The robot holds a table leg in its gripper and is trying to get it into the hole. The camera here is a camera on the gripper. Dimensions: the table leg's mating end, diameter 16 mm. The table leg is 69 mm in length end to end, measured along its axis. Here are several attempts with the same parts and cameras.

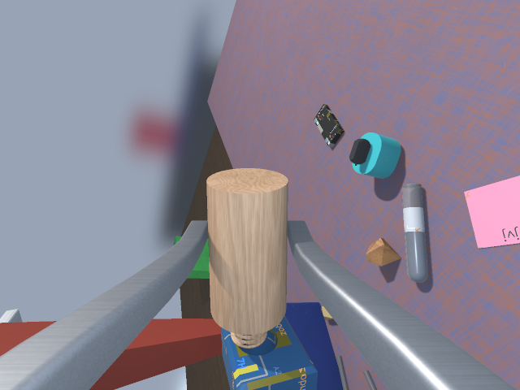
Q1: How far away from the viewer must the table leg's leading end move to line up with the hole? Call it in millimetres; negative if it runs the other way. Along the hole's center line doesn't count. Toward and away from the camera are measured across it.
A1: -2.2

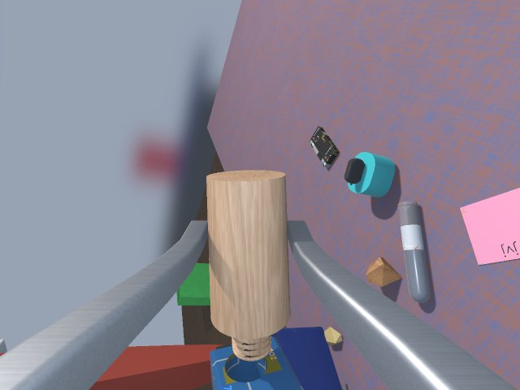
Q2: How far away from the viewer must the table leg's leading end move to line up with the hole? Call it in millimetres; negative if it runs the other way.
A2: 0.2

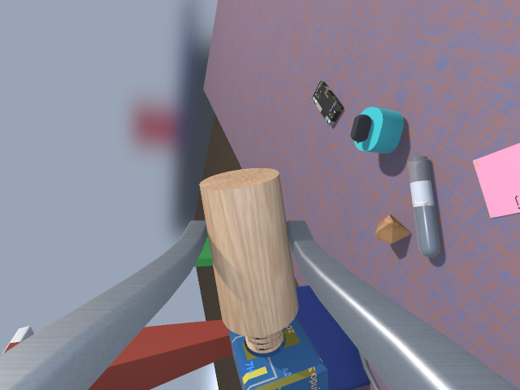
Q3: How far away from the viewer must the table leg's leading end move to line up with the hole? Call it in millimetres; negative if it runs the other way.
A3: 0.2

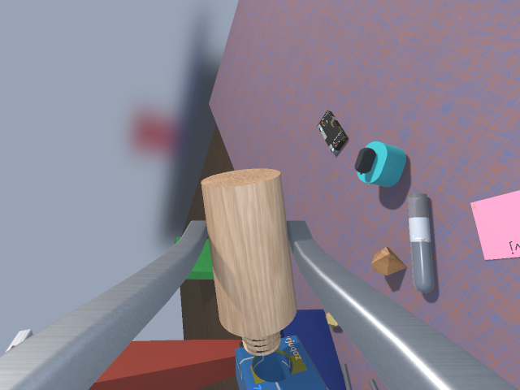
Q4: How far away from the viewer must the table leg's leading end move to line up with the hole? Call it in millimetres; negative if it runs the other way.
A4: 0.6

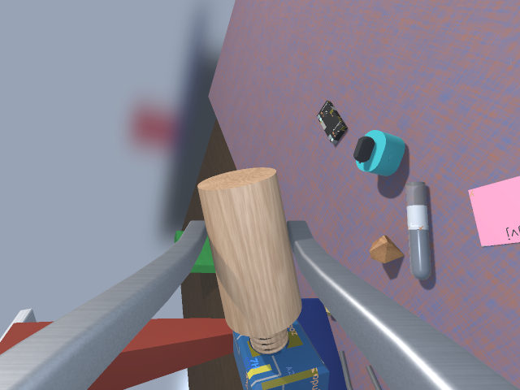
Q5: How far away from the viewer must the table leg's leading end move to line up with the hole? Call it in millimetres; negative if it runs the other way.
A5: 4.4

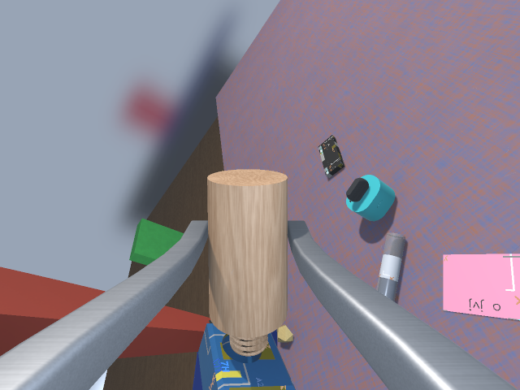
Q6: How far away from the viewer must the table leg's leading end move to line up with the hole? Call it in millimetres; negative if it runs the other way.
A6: 0.9

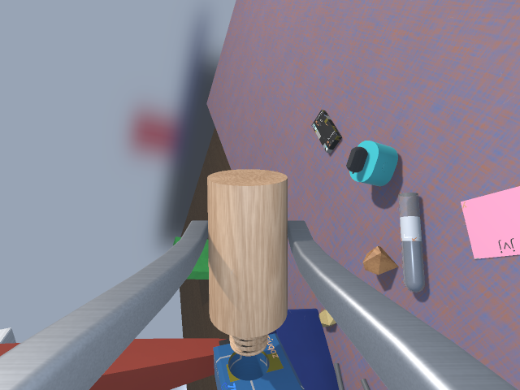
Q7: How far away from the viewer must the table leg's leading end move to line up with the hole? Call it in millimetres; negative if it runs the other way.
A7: 0.0

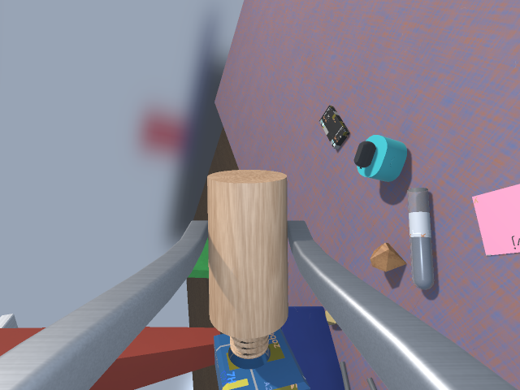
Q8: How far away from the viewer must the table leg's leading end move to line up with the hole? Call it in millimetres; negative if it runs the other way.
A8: 0.4
